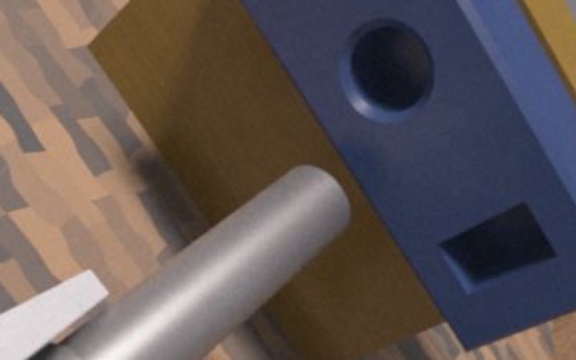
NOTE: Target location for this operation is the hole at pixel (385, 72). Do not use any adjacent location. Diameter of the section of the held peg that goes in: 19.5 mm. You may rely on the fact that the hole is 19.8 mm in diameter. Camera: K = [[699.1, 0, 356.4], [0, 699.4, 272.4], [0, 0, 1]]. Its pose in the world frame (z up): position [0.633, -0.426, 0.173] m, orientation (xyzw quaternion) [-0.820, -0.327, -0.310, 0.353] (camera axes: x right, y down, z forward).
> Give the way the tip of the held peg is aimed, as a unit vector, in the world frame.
[0.09, 0.97, 0.23]
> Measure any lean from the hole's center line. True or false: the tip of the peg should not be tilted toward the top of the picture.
True
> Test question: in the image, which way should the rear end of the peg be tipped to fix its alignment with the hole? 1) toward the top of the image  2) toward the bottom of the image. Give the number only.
1
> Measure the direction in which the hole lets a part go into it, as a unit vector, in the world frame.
[0.14, 0.99, 0.00]
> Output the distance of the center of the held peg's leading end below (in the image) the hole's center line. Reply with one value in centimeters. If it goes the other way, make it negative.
+3.00
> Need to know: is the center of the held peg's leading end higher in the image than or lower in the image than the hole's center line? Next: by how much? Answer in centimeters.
lower, 3.00 cm
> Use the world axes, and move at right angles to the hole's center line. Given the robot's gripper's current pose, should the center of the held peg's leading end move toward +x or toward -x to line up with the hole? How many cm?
-x, 1.63 cm
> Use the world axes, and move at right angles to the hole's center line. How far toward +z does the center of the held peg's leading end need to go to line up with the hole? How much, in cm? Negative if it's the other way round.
+2.84
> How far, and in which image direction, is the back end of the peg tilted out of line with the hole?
9.2° to the left
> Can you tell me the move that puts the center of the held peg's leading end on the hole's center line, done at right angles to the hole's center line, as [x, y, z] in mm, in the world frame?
[-16.3, 2.3, 28.4]
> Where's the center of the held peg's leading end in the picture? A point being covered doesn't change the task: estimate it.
[316, 201]
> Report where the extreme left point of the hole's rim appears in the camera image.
[346, 68]
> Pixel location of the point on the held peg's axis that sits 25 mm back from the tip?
[252, 254]
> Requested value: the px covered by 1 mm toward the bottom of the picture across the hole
4.4
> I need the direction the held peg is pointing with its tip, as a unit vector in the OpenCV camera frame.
[0.53, -0.54, 0.66]
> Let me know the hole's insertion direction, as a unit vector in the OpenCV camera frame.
[0.40, -0.42, 0.81]
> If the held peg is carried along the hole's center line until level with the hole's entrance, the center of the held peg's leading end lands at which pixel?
[335, 186]
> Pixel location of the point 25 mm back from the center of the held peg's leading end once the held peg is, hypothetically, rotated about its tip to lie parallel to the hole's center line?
[265, 241]
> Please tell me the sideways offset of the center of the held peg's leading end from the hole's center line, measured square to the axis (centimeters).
3.28 cm
